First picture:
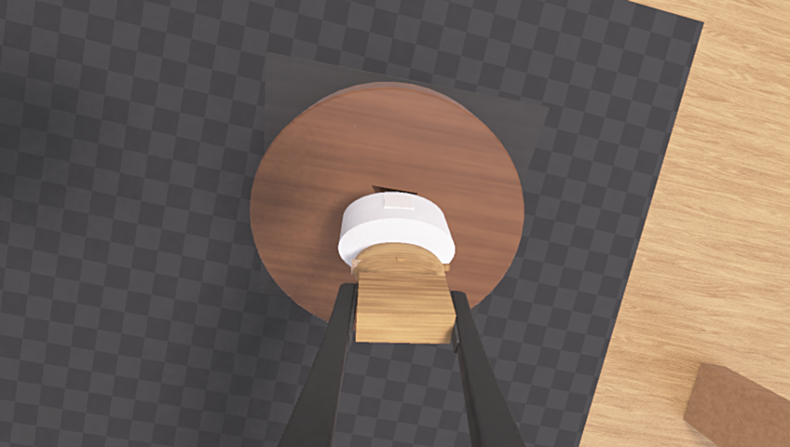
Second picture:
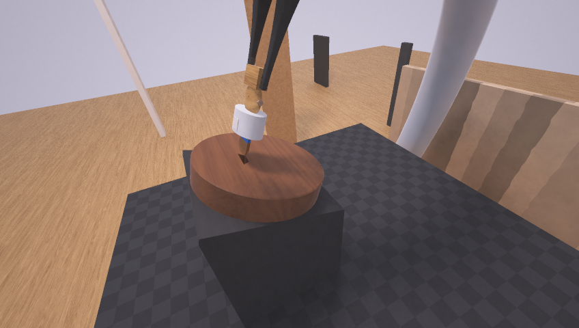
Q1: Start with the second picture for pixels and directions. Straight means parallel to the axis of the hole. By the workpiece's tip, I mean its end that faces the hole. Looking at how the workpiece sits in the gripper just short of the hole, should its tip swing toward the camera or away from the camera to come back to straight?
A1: Its tip should swing 4° away from the camera.

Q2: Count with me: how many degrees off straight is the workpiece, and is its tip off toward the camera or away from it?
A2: 4 degrees, toward the camera.

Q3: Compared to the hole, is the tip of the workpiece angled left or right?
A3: Left.

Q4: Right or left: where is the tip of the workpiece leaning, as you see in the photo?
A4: left

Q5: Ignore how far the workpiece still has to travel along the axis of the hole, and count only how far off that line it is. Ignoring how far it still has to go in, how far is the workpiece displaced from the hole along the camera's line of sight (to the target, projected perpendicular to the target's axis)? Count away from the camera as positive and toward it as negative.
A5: -1.5 mm

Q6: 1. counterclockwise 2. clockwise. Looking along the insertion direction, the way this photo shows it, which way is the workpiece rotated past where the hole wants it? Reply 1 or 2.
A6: 1

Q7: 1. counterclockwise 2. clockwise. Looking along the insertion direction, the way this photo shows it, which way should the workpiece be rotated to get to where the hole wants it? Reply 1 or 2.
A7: 2

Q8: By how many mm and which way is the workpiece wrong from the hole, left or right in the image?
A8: 1.1 mm left

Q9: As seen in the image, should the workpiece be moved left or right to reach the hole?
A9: Right
